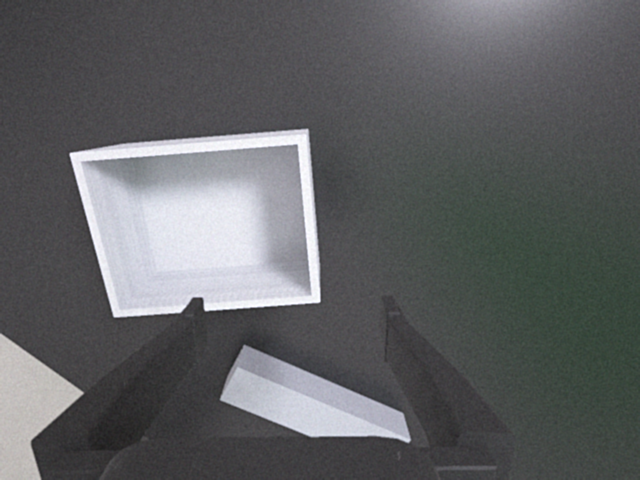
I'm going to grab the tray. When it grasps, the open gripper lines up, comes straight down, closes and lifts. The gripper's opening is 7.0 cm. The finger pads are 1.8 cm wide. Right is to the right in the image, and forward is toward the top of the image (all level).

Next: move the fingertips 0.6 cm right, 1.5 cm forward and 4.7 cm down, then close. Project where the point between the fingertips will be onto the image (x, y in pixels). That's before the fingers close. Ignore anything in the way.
(309, 245)

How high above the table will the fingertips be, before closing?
6.1 cm

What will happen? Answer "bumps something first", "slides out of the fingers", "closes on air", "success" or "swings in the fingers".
closes on air

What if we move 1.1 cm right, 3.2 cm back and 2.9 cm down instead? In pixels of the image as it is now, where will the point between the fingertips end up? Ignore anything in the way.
(319, 347)

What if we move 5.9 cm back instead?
(296, 436)

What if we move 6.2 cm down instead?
(299, 263)

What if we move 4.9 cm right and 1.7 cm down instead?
(406, 300)
